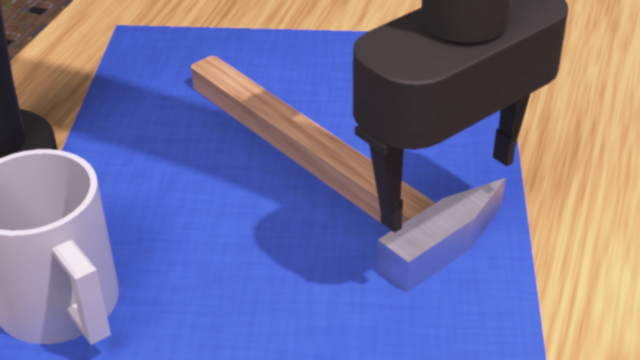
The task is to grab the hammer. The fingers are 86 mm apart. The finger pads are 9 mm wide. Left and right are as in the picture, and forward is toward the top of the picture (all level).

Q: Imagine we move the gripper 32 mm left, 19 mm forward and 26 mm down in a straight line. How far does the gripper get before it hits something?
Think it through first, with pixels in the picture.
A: Path of the gripper's tip: (449, 191) to (391, 205)
Height above the table: 54 mm to 27 mm
Nothing is in the way.
Answer: All the way
